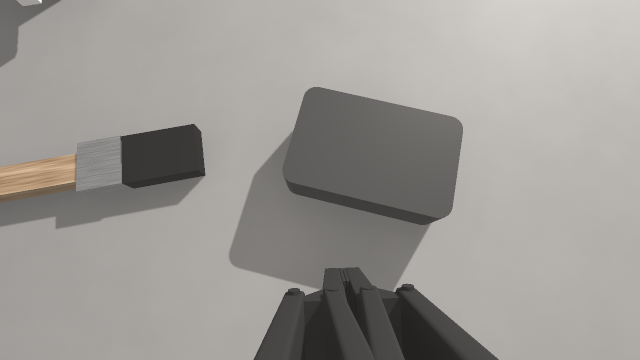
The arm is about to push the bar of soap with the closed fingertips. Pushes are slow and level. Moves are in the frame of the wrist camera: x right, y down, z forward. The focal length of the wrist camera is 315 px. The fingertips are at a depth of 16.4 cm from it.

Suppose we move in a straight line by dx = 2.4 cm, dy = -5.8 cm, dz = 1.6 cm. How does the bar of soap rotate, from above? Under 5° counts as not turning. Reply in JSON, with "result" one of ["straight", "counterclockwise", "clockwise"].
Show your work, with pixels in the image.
The push goes from (342, 290) to (383, 180).
In the image, it goes mostly up.
The center of mass is at (370, 156).
The push's line passes right of the center of mass.
Pushing up, right of the center of mass, turns it counterclockwise.
Answer: {"result": "counterclockwise"}
